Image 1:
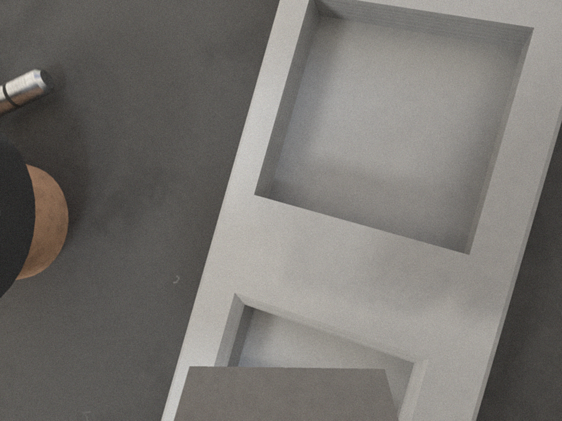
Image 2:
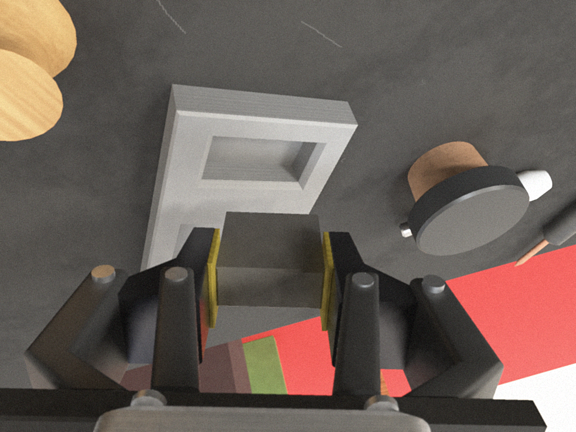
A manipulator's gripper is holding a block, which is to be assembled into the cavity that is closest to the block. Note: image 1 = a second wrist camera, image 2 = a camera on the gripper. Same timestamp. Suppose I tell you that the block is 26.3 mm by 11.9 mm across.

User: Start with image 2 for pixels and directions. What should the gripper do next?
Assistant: Swing the block's tail end 8 degrees right and 27 degrees farther from the camera, pivoting on its leading end. Turn it 13 degrees clockwise, as seen from its tail end. Move the block 3.6 mm closer to the camera. Then slide it straight in.
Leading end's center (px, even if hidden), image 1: (286, 399)
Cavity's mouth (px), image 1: (309, 383)
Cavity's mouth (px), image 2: (260, 165)
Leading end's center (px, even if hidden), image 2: (271, 229)
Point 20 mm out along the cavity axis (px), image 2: (274, 216)
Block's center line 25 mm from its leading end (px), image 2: (270, 281)
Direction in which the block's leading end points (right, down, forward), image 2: [-0.01, -0.49, 0.87]
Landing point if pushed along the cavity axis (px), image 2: (257, 174)
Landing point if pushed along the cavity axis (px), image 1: (315, 362)
